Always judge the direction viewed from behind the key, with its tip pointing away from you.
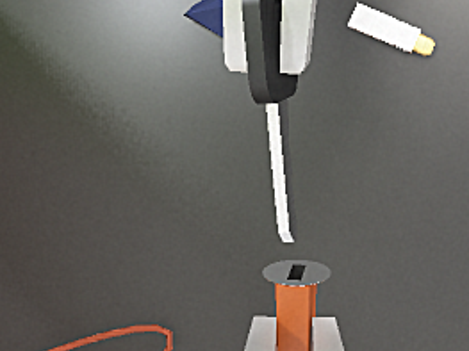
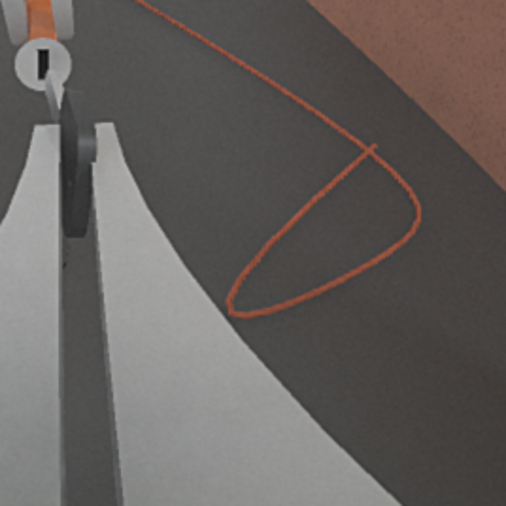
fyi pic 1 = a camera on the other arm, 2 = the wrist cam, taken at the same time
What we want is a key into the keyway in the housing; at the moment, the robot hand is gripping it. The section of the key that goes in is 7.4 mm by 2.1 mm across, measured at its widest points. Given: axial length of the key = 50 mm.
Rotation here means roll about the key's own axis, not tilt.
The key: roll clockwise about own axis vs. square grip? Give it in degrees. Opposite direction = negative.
+8
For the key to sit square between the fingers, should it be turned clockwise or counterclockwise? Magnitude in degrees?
counterclockwise, 8°
